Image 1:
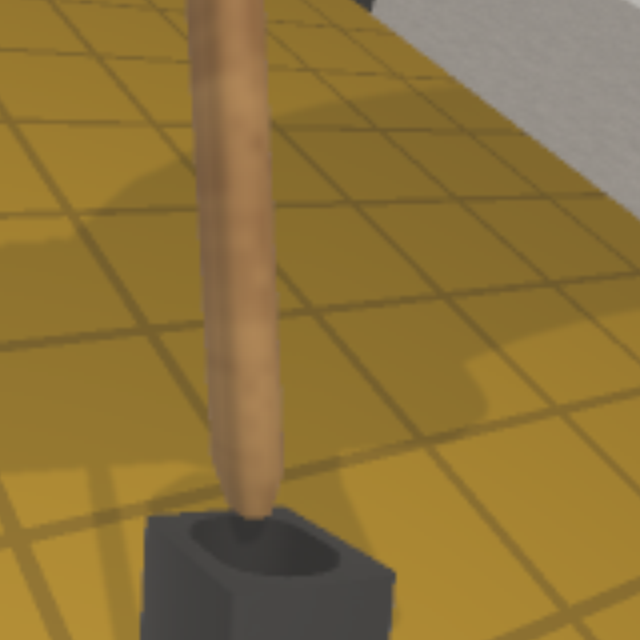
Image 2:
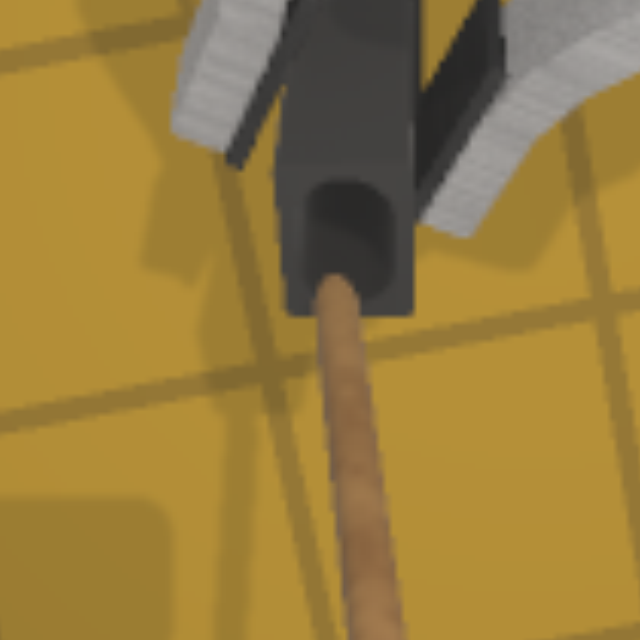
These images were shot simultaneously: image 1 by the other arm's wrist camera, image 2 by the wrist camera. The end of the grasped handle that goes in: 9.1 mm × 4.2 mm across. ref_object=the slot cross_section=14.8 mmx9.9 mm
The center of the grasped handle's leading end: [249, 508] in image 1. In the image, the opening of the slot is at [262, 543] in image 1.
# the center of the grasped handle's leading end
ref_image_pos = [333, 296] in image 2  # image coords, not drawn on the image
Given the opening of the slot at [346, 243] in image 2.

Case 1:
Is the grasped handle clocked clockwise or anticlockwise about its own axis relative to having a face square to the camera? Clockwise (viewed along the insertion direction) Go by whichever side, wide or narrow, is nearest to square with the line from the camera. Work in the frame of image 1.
Anticlockwise

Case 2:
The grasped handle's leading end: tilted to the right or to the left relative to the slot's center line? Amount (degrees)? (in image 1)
6 degrees right

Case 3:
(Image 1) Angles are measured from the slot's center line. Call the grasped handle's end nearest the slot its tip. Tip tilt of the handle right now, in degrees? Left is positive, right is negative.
-6°

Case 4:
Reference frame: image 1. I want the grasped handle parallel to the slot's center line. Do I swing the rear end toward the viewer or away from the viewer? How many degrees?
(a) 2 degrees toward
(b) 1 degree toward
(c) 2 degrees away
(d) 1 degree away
c

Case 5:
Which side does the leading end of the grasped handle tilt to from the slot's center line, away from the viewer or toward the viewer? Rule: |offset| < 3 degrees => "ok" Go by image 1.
ok

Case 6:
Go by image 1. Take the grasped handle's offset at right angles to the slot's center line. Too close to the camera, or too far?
Too far.

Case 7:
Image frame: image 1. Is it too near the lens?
No
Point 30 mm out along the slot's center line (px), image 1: [287, 155]
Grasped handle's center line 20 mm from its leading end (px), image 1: [237, 272]
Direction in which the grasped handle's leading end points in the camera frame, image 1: [0.05, 0.99, 0.15]
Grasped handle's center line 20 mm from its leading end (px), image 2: [350, 429]
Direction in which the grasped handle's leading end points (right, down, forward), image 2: [-0.13, -0.70, 0.70]
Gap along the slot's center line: 1.1 mm
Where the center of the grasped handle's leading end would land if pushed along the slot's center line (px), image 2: [334, 289]
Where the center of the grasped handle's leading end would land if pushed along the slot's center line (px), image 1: [248, 520]

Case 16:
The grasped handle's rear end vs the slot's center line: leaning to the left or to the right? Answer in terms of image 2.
Right

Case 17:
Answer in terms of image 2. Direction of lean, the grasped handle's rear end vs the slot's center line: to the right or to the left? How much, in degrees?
6 degrees right
